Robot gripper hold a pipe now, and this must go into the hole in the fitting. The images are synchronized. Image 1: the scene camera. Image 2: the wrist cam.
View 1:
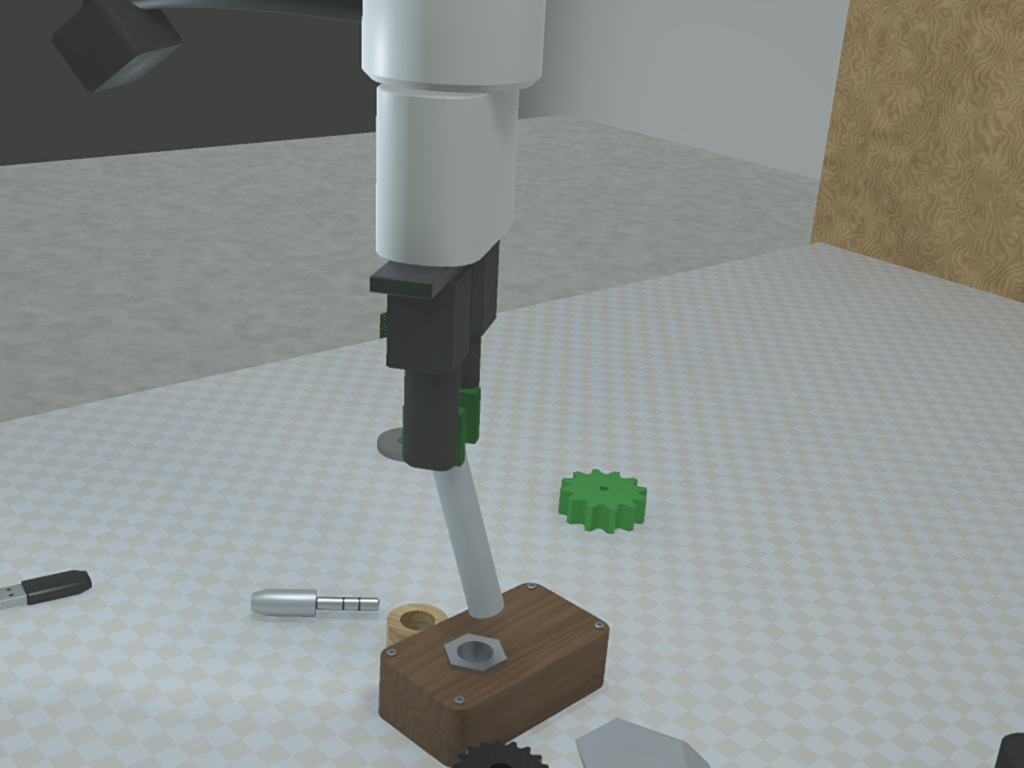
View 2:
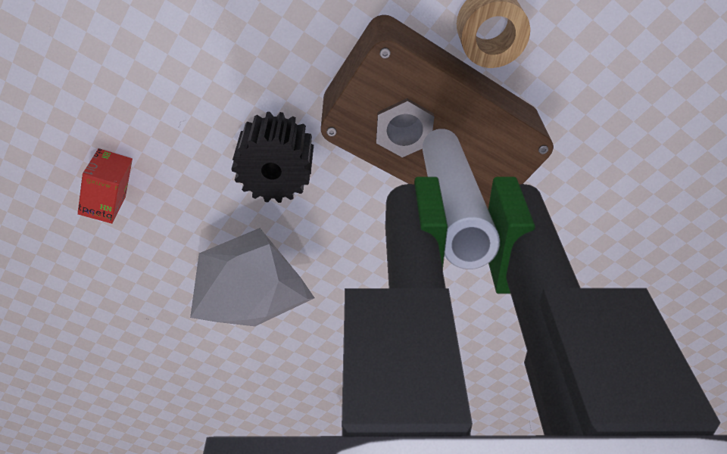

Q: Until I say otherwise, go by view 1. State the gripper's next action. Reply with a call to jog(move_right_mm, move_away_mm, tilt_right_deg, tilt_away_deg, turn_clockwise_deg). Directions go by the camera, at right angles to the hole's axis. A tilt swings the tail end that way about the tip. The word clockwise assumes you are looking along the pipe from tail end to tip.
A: jog(-3.4, -13.6, 16, -1, 0)
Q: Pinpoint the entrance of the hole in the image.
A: [475, 651]
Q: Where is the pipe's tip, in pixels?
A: [486, 608]
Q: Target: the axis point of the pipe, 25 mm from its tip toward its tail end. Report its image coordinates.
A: [473, 557]
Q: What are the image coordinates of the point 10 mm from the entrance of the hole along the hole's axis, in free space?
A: [476, 631]
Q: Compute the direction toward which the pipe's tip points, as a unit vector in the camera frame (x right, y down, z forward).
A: [0.21, 0.91, 0.35]
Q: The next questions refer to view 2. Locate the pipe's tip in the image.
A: [440, 147]
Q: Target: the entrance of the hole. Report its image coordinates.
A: [404, 130]
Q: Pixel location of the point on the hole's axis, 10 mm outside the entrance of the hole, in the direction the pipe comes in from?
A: [406, 142]
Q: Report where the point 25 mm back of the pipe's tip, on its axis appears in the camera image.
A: [446, 165]
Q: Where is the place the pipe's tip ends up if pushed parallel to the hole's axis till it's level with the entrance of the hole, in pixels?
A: [437, 131]
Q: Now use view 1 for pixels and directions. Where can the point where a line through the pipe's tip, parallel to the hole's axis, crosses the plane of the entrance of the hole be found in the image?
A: [484, 633]
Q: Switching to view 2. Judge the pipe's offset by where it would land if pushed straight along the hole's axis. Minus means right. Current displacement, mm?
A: -14 mm
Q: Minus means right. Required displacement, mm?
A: 14 mm
